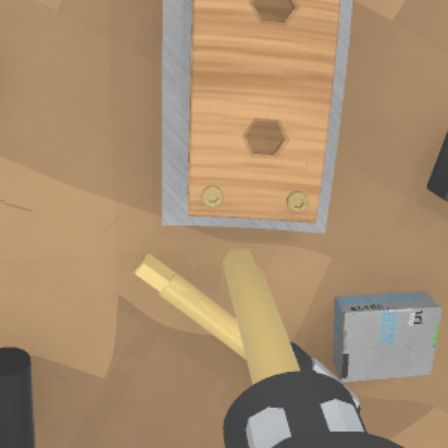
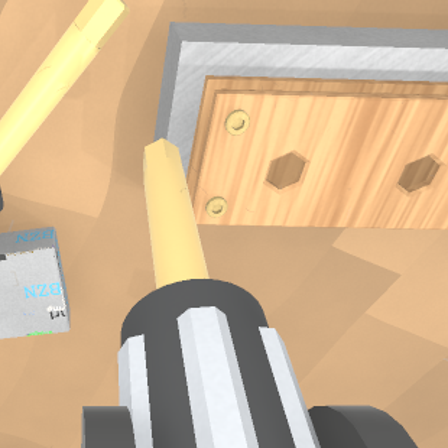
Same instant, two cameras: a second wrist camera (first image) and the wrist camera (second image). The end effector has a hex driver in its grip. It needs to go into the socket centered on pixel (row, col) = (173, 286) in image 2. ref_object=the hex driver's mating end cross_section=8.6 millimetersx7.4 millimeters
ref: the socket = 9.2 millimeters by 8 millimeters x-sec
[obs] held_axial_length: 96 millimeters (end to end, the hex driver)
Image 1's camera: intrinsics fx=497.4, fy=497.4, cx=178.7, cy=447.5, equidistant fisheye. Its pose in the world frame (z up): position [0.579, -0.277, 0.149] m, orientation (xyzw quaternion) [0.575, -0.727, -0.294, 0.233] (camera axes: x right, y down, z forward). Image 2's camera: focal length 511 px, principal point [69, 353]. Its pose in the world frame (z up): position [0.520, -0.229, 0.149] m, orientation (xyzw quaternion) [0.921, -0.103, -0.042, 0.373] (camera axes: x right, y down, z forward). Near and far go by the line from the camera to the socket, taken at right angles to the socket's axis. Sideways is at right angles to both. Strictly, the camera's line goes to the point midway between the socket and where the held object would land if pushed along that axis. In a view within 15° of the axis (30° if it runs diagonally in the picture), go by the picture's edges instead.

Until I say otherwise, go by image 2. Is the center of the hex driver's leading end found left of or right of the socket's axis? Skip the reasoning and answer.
left
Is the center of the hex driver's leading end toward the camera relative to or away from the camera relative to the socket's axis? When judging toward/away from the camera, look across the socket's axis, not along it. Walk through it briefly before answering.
Image 2: tip at [159, 155], socket at [286, 173]
Image 1: tip at [239, 261], socket at [265, 138]
Let g be the gap along the axis, d the offset away from image 2's camera, and s the offset to the right in image 2
s ≈ -22.3 mm
In image 2 it looks -20.1 mm out along the axis: 0.54 g + 0.83 d + 0.13 s = -20.1
In image 1 it looks -26.4 mm across the axis (right is positive): 0.97 d + 0.23 s = -26.4
Solving: g = 1.9 mm, d = -21.9 mm
=> toward
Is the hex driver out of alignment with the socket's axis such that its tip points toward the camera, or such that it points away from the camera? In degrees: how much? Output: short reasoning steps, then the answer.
Tip at [159, 155]
50 mm back along its center line: [185, 298]
If it were straight, that would be at [200, 288]
The difference has a component of 2.4 px away from the camera
At about 4.96 px/mm, that's 2.4 / 4.96 = 0.5 mm
Its back end leans asin(0.5 / 50) = 1° that way, so its tip points toward the camera
=> toward, 1°
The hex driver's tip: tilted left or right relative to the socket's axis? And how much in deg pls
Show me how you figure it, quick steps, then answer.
Tip at [159, 155]
50 mm back along its center line: [185, 298]
If it were straight, that would be at [200, 288]
The difference has a component of 18.7 px left
At about 6.45 px/mm, that's 18.7 / 6.45 = 2.9 mm
Its back end leans asin(2.9 / 50) = 3° that way, so its tip points right
=> right, 3°
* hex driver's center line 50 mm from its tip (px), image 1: [280, 390]
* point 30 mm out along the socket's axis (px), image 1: [292, 164]
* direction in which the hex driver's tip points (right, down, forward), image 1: [-0.04, -0.72, 0.69]
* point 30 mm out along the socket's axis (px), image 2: [333, 241]
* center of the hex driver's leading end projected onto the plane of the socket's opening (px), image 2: [159, 152]
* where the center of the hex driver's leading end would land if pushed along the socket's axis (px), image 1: [238, 258]
